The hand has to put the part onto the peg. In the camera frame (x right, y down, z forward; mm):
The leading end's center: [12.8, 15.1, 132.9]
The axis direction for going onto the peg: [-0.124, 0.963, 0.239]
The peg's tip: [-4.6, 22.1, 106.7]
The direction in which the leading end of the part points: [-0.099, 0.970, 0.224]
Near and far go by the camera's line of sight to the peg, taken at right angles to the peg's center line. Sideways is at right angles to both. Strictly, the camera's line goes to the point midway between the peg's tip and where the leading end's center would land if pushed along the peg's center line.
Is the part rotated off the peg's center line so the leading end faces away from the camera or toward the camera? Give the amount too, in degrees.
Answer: toward, 1 deg
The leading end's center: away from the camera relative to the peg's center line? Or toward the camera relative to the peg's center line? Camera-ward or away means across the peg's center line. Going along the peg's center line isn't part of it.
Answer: away
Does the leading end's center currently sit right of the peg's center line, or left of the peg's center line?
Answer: right
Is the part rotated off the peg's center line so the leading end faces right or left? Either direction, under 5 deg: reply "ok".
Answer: ok
